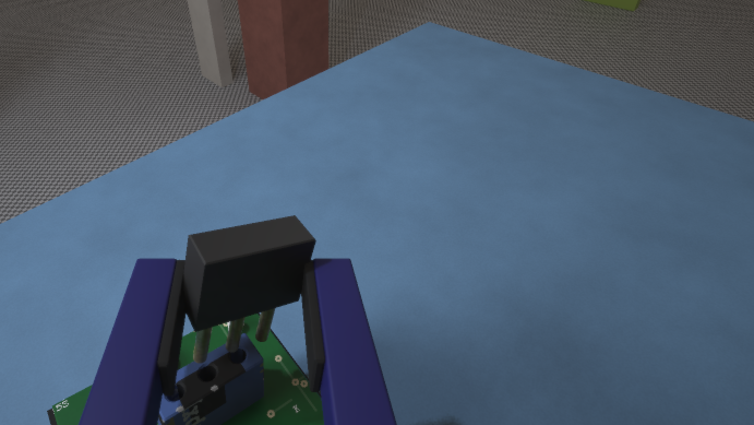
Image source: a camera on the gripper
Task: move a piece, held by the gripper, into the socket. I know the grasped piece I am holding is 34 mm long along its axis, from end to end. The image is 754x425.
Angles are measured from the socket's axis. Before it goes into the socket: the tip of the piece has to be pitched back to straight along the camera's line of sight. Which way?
Away from the lens
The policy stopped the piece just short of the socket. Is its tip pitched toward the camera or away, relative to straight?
Its tip is pitched toward the camera.
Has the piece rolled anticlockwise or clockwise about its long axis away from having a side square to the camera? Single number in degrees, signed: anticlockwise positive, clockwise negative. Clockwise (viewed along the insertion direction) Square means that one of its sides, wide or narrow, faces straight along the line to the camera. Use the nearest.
34
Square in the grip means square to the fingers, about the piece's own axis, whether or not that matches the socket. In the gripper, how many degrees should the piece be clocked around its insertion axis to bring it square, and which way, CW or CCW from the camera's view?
27° CW
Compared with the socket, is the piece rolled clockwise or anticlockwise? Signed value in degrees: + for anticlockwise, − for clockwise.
-5
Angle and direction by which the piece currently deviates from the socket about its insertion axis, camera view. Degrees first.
5° clockwise
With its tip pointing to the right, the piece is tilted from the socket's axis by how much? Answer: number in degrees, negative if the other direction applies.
-11
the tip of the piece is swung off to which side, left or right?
left
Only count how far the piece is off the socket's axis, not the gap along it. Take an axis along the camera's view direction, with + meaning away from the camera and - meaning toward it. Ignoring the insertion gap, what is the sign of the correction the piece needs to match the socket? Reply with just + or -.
-
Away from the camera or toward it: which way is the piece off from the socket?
away
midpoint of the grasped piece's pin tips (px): x=231, y=346
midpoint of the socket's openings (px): x=207, y=372
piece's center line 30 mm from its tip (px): x=252, y=250
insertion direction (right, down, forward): [-0.03, 0.82, 0.57]
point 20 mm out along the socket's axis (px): x=200, y=317
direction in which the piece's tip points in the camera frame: [-0.20, 0.86, 0.47]
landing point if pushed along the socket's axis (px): x=232, y=351
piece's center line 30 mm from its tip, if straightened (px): x=224, y=258
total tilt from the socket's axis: 12°
